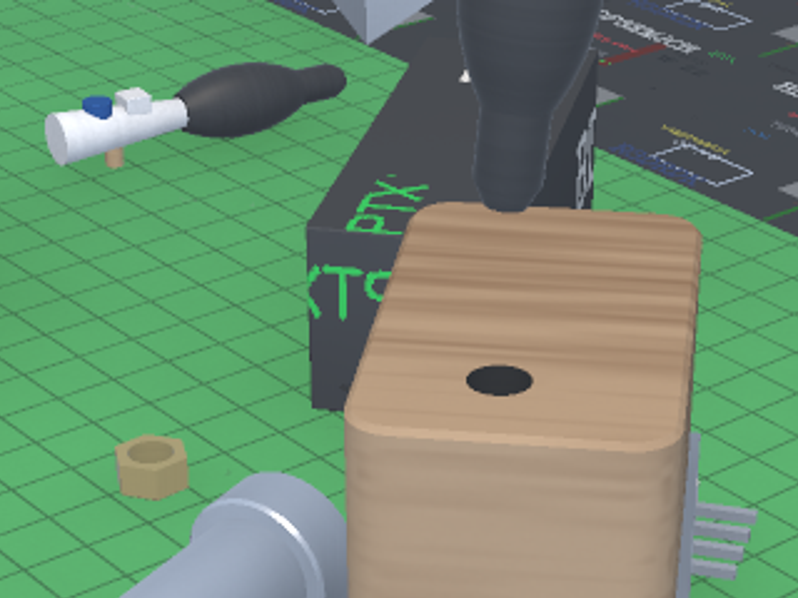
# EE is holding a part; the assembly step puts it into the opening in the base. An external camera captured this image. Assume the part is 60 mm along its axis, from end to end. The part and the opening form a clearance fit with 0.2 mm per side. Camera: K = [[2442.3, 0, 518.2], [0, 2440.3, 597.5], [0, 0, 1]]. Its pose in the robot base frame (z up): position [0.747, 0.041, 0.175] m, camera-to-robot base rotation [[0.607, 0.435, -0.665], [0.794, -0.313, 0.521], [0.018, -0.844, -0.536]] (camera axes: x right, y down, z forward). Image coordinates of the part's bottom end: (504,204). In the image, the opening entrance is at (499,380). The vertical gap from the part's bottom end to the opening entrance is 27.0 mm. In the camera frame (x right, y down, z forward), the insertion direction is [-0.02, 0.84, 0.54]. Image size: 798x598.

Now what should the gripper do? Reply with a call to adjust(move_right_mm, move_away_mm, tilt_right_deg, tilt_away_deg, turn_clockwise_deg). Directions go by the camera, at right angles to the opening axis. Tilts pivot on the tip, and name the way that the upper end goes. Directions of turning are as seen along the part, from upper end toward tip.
adjust(-0.3, 16.7, -5, -2, 0)

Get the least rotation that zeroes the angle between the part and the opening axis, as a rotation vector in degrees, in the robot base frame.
[6, -2, 0]

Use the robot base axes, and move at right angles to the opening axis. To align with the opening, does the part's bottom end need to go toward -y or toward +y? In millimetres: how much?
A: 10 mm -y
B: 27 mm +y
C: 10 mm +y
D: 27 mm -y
C

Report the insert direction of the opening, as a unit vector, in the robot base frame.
[0.00, 0.00, -1.00]

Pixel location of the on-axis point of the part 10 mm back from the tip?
(517,101)

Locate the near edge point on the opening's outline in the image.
(499,396)

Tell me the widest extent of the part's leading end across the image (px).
45

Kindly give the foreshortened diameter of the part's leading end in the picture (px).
16

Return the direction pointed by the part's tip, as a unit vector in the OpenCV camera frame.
[-0.11, 0.86, 0.50]

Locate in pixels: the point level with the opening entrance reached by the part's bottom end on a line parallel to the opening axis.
(500,457)

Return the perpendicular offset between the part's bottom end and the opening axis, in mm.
17
